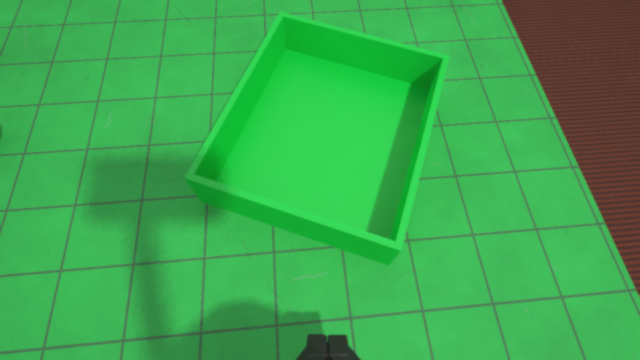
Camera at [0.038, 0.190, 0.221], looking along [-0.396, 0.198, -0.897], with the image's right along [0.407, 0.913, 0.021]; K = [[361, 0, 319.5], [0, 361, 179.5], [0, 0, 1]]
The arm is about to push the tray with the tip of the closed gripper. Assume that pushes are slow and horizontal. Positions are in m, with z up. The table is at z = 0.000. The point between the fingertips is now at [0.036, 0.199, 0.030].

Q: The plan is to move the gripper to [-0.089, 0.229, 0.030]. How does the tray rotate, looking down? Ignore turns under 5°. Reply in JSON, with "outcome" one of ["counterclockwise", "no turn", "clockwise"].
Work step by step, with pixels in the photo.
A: The push goes from [326, 344] to [288, 126].
In the photo, it goes mostly up.
The center of mass is at [328, 131]. Projected to the push's height, it's at [330, 114].
The push's line passes left of the center of mass.
Pushing up, left of the center of mass, turns it clockwise.
Answer: {"outcome": "clockwise"}
